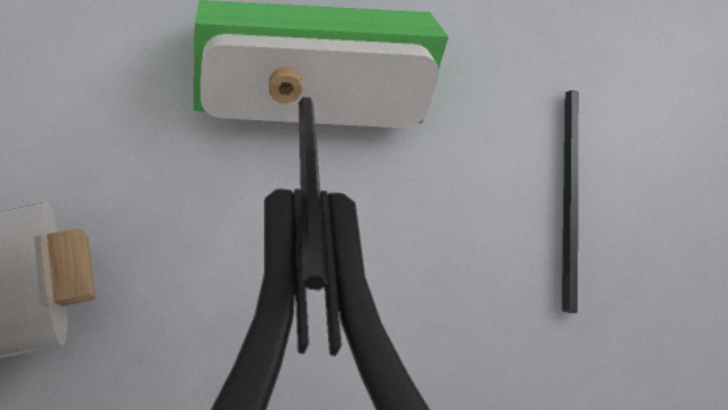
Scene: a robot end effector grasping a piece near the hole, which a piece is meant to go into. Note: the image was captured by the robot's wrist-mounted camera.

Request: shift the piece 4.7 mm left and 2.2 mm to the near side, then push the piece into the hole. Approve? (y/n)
No. Tilt the piece's back end 3 deg right and 5 deg to the far side, pivoting on its tip. Then make that move, and push it straight in.

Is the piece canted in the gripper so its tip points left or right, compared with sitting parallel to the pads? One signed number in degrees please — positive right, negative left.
+4
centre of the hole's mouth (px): [285, 89]
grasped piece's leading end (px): [305, 102]
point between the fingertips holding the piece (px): [309, 195]
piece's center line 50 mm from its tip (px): [311, 217]
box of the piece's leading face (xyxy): [298, 96, 313, 109]
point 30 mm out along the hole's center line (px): [293, 152]
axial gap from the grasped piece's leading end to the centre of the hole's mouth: 5.1 mm
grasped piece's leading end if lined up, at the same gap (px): [287, 98]
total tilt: 6 deg
